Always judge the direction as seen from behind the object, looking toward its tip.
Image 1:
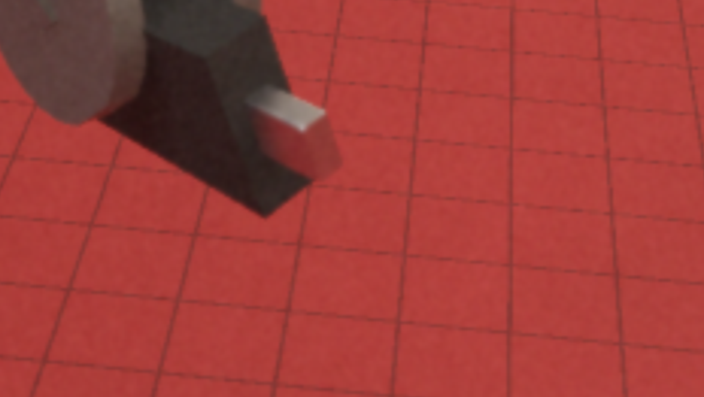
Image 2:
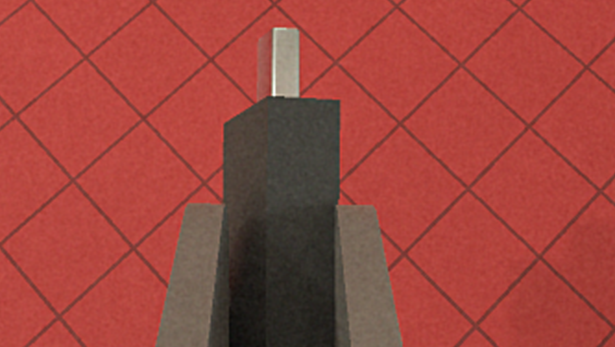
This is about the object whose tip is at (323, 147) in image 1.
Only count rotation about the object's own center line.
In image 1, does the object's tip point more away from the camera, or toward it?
toward

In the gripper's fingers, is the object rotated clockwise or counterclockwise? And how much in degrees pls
clockwise, 16 deg
